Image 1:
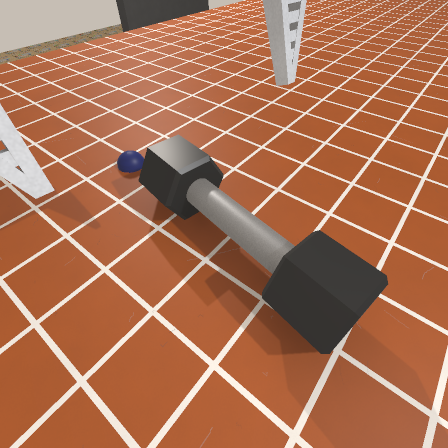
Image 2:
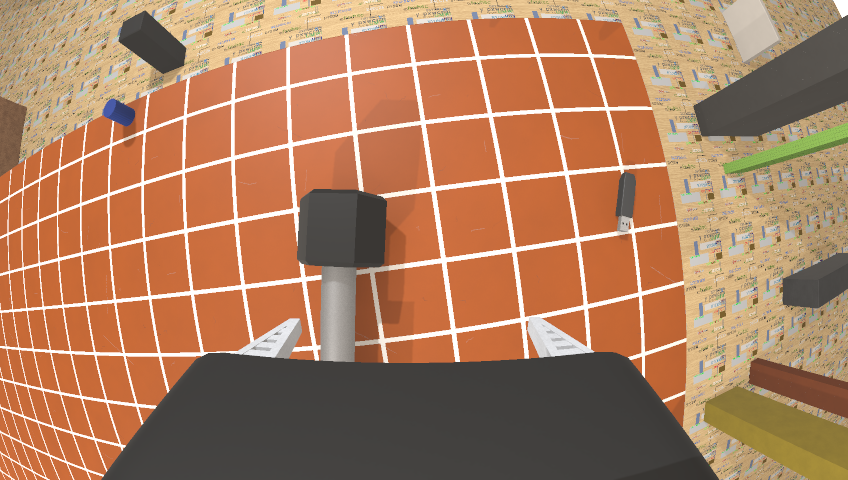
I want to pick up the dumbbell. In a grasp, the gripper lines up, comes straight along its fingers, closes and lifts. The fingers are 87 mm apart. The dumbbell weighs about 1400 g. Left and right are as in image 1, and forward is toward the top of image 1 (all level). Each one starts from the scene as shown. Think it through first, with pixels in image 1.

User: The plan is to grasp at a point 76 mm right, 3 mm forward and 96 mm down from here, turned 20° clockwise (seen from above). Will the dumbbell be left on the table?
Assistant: Open fingertips: (276, 309) and (400, 255)
Their height above the table: 42 mm
Way in: clear.
The fingers overlap it by 13 mm from their tips.
They meet a corner or a slope.
That's too steep for friction to hold.
Answer: Yes

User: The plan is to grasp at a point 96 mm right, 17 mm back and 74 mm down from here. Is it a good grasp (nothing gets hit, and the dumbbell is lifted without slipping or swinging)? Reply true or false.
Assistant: Open fingertips: (367, 363) and (445, 241)
Their height above the table: 64 mm
Way in: clear.
Between the pads: nothing. They close 27 mm to the side of it.
Answer: false
